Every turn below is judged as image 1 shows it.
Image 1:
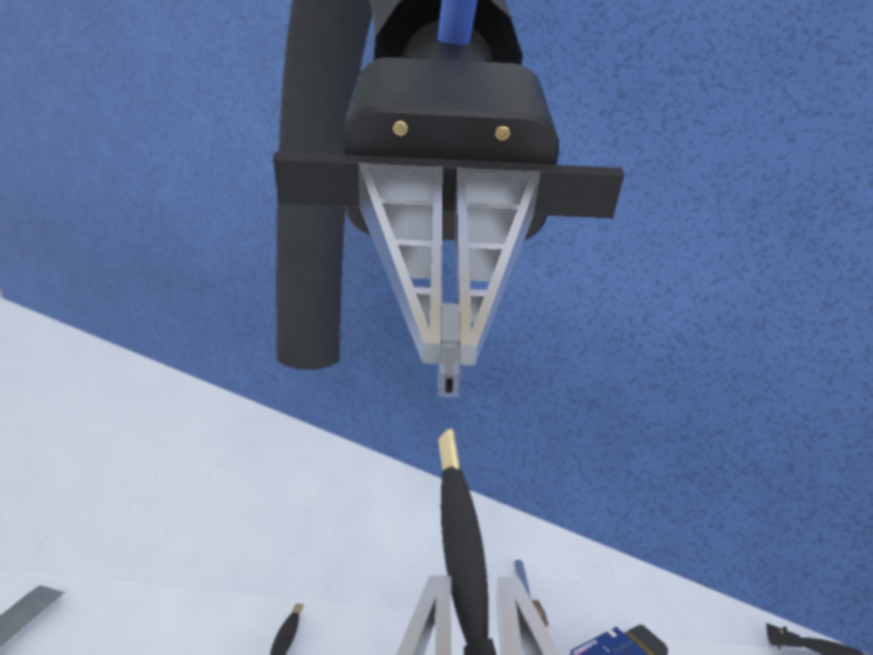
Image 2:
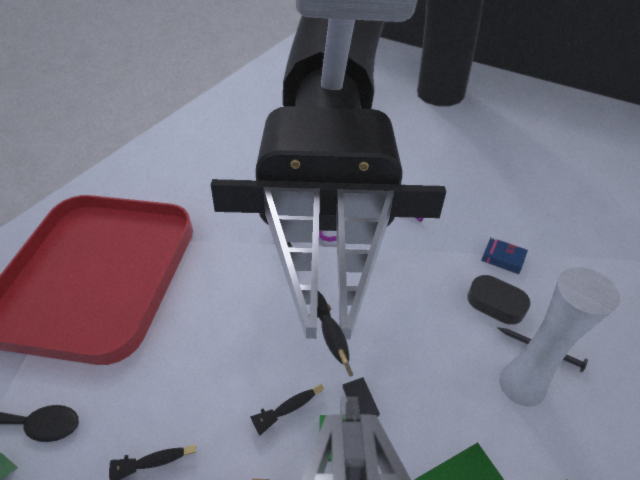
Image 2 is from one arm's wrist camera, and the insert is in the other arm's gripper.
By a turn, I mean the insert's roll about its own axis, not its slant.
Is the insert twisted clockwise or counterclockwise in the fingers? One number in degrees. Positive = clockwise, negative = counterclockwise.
+24
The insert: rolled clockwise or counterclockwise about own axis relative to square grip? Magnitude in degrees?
Clockwise, 24 deg
